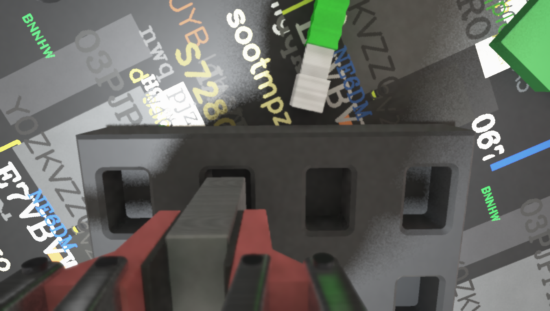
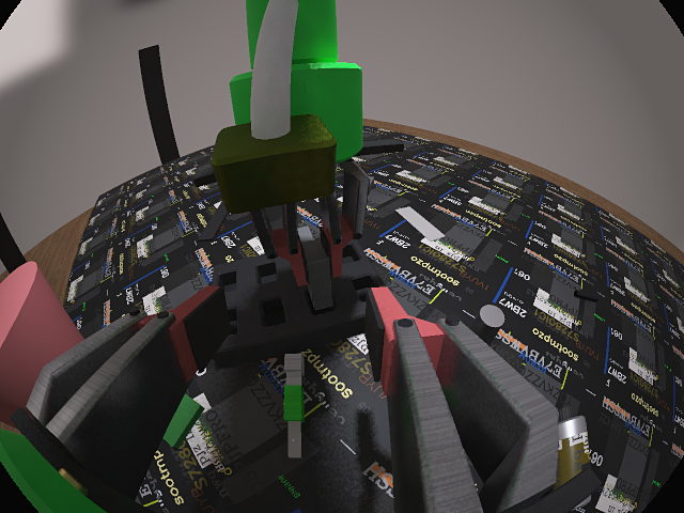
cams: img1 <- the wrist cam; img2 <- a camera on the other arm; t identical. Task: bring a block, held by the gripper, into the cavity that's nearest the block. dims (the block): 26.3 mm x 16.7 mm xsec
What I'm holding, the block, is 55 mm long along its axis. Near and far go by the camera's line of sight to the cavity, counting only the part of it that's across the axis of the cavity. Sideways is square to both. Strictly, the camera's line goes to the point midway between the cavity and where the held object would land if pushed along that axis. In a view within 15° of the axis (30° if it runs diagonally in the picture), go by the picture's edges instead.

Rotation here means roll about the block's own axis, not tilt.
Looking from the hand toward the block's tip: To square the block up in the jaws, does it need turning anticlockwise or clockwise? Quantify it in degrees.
0°
